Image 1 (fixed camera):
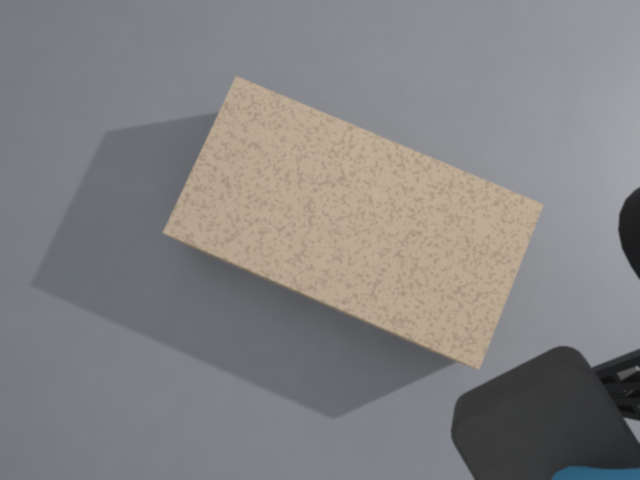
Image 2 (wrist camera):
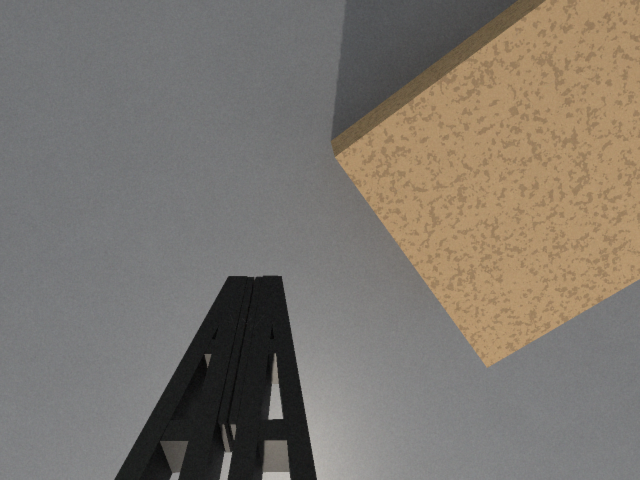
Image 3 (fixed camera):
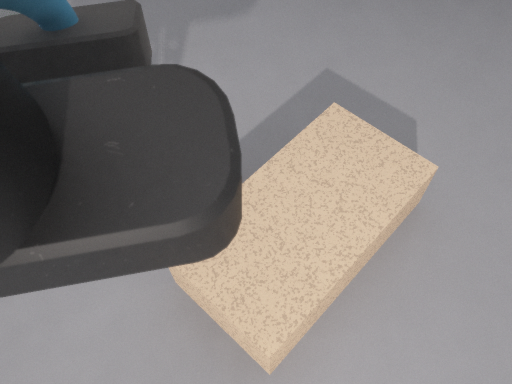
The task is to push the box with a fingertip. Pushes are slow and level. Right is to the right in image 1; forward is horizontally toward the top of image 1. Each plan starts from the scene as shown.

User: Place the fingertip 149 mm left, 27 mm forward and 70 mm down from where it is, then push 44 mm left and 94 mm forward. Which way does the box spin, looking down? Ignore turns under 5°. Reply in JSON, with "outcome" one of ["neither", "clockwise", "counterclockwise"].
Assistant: {"outcome": "clockwise"}

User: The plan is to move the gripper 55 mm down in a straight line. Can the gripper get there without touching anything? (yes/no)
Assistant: yes

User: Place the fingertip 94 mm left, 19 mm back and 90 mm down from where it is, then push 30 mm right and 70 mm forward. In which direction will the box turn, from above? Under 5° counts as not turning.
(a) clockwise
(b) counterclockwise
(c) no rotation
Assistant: b

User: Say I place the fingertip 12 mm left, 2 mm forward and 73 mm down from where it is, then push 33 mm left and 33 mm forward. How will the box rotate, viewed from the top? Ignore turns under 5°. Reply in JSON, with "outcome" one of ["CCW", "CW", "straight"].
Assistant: {"outcome": "straight"}

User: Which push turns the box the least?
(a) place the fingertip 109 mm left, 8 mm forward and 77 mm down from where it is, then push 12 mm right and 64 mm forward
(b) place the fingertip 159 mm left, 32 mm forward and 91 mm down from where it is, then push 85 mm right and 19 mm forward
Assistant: (a)

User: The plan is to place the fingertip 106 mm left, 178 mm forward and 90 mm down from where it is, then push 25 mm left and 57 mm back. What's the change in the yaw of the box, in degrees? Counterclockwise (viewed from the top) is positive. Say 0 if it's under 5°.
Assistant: 17

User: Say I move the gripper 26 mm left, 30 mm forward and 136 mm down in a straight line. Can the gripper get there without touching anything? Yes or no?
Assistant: No

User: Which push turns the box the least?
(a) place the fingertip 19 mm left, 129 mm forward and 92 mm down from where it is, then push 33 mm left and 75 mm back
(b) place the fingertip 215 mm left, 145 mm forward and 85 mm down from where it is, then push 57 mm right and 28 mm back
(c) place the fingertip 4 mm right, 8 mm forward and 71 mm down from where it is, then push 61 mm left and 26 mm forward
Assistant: (b)

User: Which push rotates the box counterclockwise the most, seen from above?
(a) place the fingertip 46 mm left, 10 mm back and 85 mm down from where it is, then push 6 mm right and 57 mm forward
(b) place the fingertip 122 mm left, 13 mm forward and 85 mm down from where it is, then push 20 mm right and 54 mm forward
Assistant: (a)

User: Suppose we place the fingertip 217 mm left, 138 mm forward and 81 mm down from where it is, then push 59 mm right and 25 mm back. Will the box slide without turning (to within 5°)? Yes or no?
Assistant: Yes

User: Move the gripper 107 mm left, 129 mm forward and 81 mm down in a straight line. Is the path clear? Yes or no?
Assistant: No
